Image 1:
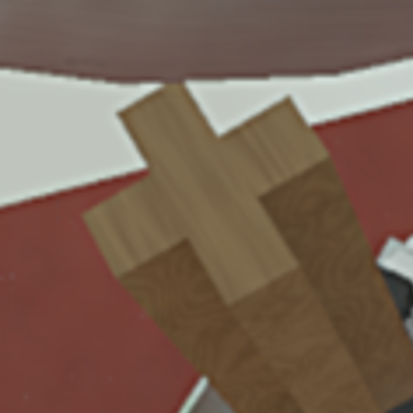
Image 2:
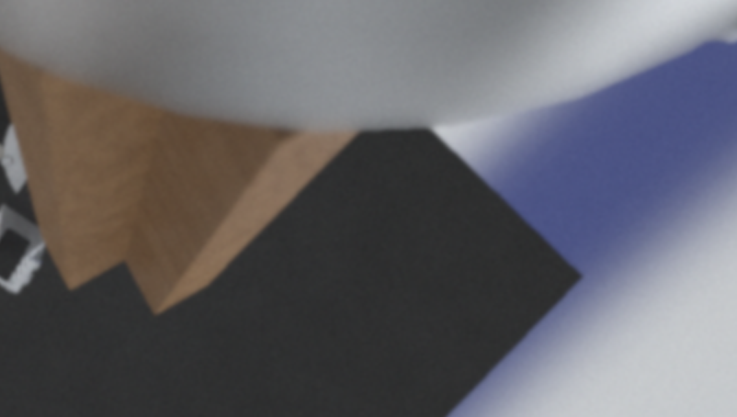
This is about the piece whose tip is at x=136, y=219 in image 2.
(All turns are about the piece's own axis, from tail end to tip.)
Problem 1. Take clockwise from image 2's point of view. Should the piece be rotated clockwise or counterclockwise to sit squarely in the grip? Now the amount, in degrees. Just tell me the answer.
Clockwise, 31°

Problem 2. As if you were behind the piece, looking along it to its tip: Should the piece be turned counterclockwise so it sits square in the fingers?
No

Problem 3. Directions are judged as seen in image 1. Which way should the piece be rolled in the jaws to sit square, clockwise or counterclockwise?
Counterclockwise

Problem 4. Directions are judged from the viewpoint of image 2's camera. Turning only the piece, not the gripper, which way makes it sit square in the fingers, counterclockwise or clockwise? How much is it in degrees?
Clockwise, 31°
